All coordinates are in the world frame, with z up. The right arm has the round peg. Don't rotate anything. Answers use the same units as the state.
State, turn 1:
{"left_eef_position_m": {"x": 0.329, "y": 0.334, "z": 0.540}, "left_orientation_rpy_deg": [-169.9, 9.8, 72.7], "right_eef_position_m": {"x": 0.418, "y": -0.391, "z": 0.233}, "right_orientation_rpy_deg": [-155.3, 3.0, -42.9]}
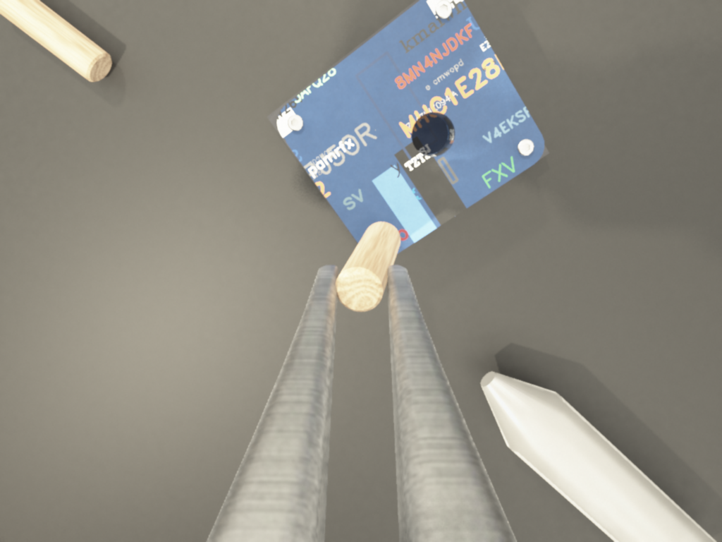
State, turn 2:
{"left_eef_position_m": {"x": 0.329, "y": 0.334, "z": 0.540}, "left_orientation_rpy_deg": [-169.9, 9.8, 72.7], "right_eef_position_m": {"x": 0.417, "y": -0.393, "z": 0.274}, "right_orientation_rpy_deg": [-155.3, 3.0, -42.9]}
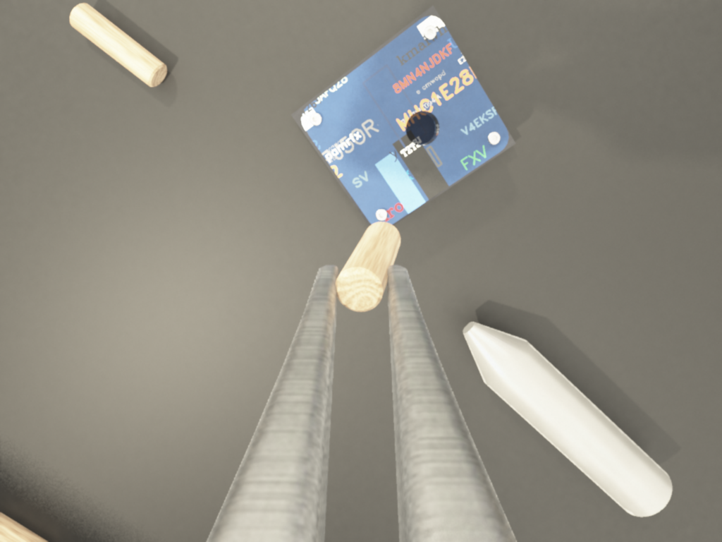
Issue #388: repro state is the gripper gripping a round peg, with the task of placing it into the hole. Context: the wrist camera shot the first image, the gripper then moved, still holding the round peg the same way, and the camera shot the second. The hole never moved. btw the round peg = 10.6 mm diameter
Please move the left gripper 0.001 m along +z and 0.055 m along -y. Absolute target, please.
{"x": 0.329, "y": 0.279, "z": 0.541}
